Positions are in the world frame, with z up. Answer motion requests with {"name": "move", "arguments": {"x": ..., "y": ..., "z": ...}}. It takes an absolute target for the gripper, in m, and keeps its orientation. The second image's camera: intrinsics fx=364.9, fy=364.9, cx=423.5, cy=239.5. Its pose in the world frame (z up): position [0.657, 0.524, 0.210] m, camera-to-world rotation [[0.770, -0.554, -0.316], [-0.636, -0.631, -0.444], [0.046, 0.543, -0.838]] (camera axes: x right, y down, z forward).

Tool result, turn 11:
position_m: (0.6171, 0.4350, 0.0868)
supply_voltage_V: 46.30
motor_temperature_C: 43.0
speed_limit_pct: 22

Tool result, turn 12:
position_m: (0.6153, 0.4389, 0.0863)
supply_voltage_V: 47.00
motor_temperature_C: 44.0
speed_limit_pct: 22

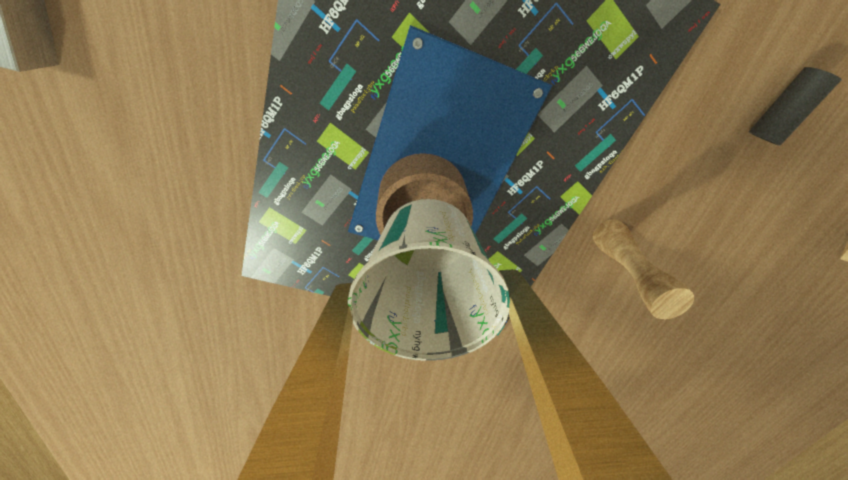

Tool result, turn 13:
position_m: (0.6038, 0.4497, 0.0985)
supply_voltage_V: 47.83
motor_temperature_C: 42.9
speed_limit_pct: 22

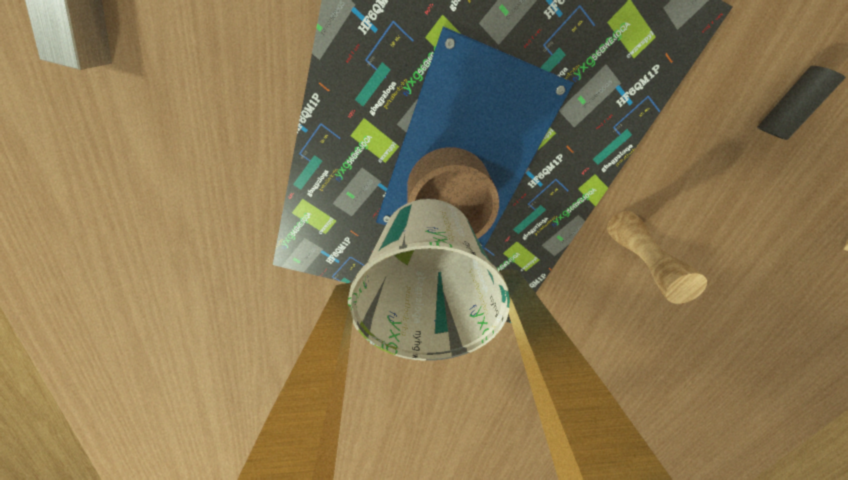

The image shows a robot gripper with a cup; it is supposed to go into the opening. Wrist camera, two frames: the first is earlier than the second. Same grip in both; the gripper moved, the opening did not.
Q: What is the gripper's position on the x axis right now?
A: 0.6038
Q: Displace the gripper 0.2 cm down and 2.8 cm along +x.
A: {"name": "move", "arguments": {"x": 0.6318, "y": 0.4497, "z": 0.0965}}
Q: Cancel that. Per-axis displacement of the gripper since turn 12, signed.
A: (-0.0115, 0.0108, 0.0122)
